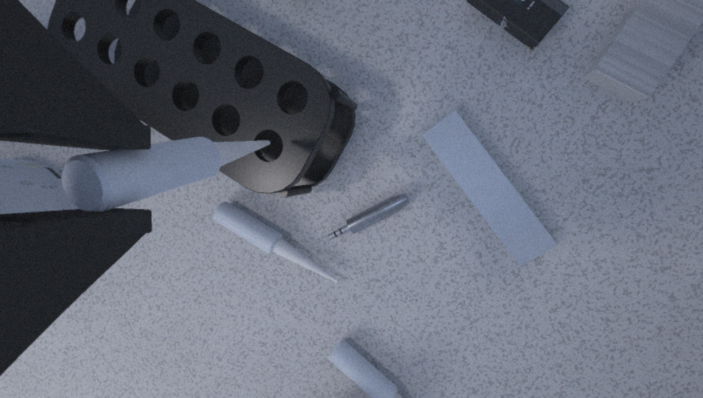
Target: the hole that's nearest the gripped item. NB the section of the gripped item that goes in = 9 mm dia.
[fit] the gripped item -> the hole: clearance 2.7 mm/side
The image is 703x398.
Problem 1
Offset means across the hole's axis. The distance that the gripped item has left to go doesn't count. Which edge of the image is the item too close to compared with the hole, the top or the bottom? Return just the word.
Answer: top

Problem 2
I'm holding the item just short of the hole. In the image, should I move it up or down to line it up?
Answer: down

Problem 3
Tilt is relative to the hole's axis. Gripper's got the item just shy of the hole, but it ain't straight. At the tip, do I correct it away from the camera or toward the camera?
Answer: Away

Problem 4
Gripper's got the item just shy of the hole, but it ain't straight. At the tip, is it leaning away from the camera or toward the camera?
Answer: Toward

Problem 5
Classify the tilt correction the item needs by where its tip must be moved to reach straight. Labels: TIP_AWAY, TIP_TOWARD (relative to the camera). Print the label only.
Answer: TIP_AWAY

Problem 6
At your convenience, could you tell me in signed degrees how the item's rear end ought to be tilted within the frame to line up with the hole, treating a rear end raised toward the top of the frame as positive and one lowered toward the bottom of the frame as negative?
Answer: +10°

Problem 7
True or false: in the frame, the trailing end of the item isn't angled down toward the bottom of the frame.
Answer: False

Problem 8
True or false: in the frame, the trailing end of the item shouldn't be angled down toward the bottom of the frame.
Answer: True

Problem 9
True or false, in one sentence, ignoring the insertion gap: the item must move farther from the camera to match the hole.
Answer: True, it must move farther from the camera.
